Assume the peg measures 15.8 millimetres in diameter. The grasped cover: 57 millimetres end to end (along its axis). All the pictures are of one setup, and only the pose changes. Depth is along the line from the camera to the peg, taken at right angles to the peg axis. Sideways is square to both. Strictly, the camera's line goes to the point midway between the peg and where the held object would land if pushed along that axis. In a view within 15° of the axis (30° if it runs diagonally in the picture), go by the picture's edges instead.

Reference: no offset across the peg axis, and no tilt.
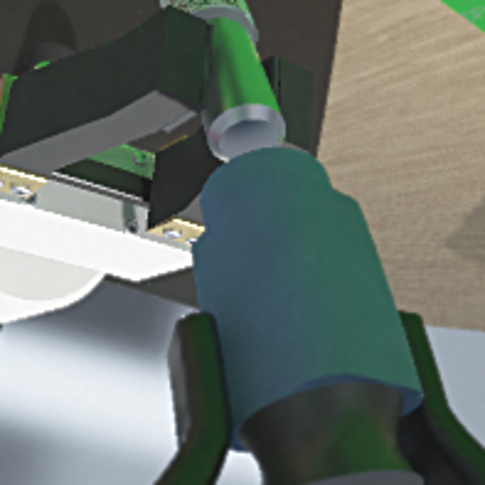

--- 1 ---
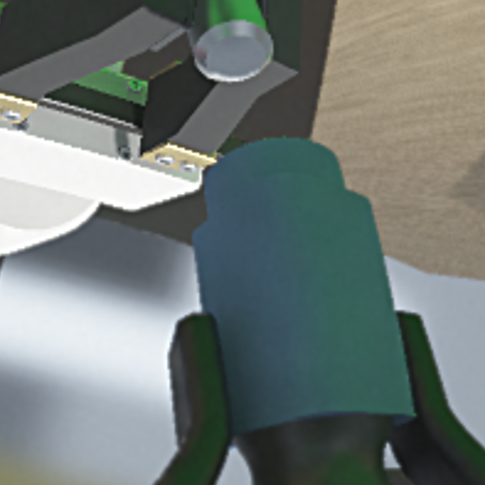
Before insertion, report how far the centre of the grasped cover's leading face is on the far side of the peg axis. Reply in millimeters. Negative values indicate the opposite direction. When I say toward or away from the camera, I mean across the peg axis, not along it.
4.3
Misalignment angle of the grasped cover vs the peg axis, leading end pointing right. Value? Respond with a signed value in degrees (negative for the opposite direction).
3
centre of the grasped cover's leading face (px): [272, 177]
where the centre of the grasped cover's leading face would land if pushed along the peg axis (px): [242, 73]

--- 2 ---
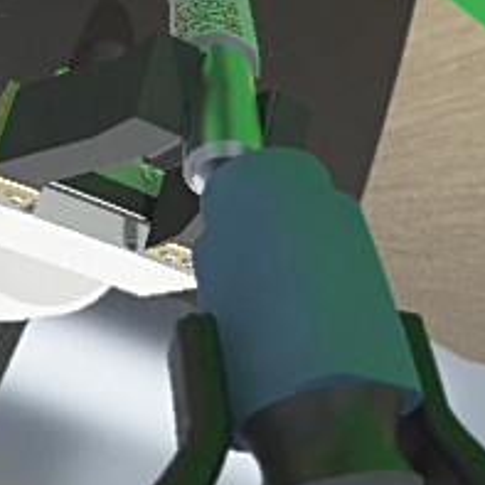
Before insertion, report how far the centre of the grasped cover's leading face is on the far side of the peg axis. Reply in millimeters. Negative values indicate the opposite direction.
-0.5
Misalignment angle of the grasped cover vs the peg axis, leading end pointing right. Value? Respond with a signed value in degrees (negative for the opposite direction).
-7
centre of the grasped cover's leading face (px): [265, 195]
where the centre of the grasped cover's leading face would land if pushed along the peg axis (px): [262, 174]

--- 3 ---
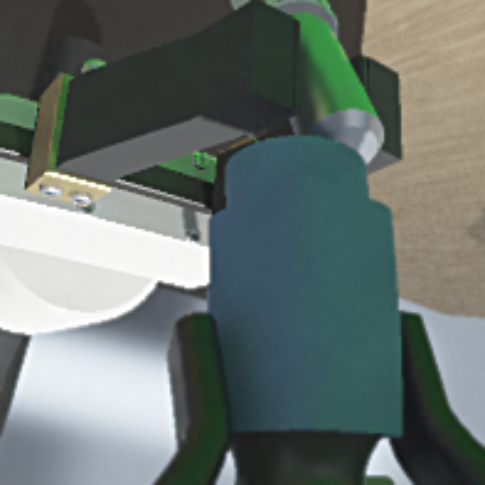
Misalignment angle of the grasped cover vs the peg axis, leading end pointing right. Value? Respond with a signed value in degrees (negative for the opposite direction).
14
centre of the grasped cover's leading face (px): [295, 169]
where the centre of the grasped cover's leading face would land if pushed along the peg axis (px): [289, 150]

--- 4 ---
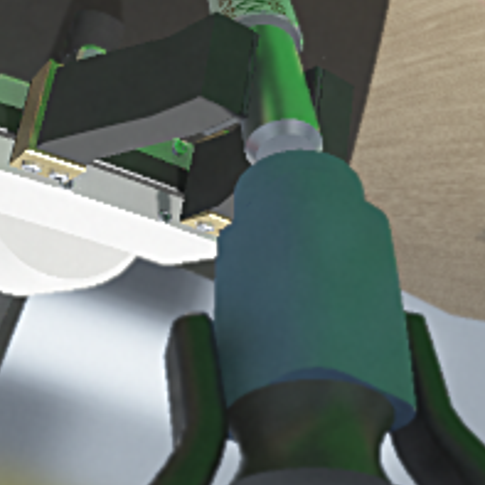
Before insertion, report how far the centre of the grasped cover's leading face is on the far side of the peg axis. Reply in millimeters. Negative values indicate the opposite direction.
-2.4
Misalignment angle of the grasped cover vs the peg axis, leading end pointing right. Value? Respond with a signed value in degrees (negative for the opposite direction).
4
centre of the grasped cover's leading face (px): [299, 198]
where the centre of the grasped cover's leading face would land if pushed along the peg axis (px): [288, 146]

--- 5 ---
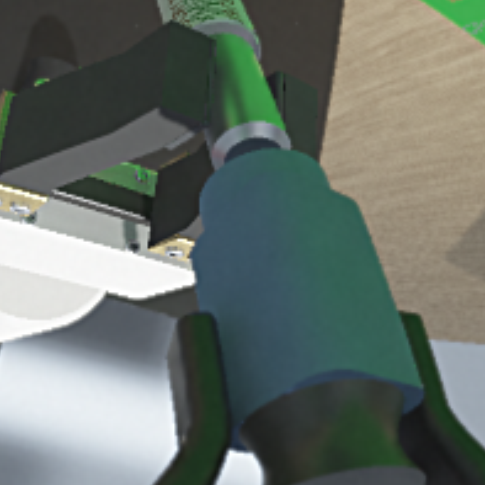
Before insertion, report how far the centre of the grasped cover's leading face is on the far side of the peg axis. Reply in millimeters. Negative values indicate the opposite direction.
0.4
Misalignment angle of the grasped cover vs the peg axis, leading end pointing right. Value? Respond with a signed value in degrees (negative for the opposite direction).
0
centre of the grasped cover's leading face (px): [264, 197]
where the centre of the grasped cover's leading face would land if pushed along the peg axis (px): [253, 161]

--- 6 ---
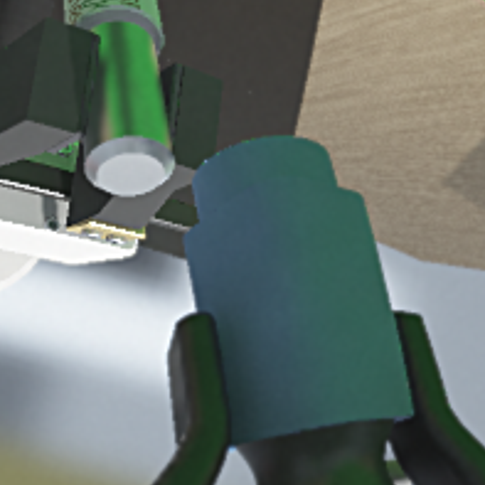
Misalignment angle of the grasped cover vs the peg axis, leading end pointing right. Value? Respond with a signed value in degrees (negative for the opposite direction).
-2
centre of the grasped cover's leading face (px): [261, 172]
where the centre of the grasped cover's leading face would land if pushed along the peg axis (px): [258, 158]

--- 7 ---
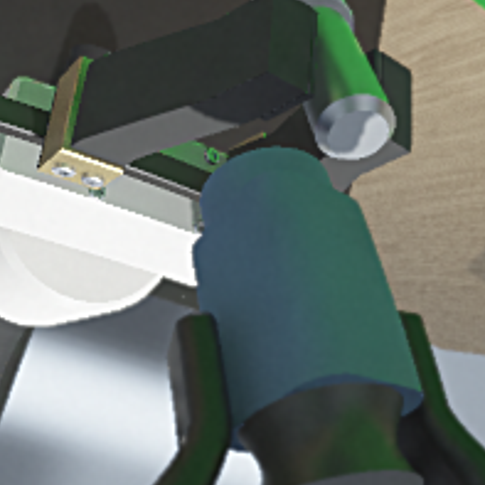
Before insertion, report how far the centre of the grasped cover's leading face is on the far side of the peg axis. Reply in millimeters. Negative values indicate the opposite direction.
1.1
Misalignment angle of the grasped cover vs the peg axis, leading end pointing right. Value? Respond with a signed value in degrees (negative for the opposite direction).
-2
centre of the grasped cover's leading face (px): [265, 195]
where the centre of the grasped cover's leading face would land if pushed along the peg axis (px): [259, 169]
